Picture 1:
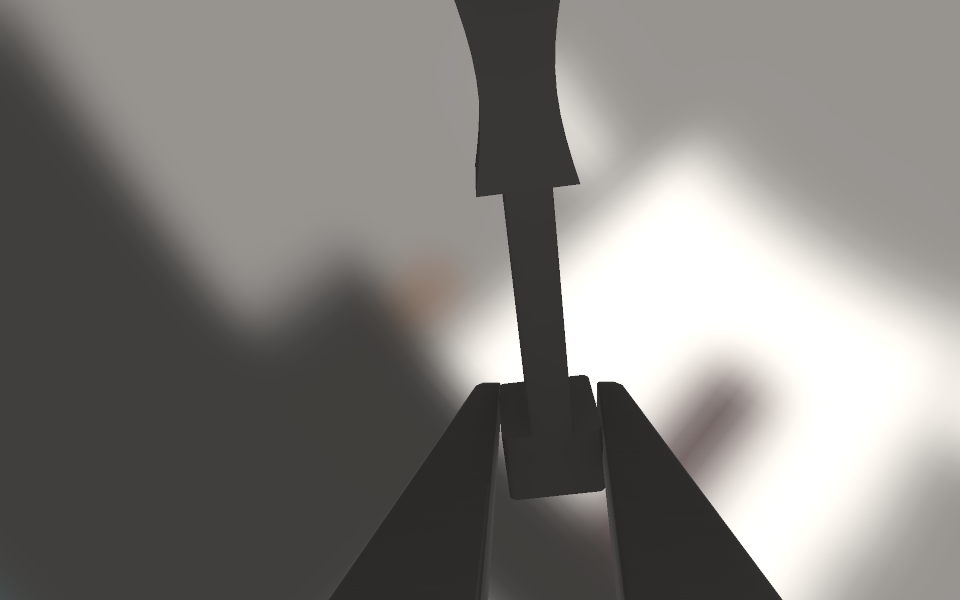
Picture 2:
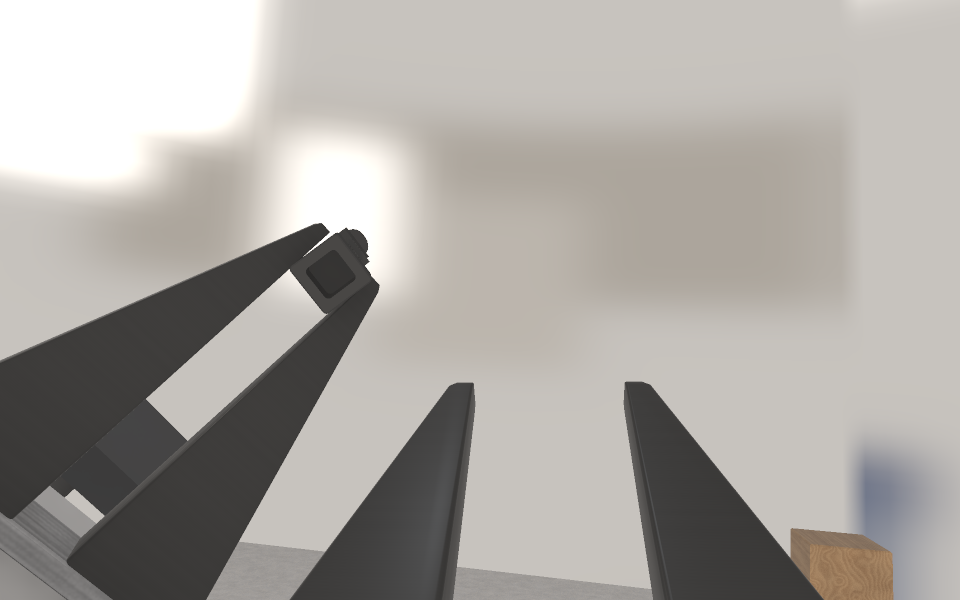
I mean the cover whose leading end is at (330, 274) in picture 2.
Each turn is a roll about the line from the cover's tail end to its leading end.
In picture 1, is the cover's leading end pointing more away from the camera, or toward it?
Away
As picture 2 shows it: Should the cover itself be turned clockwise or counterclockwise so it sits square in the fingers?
Counterclockwise
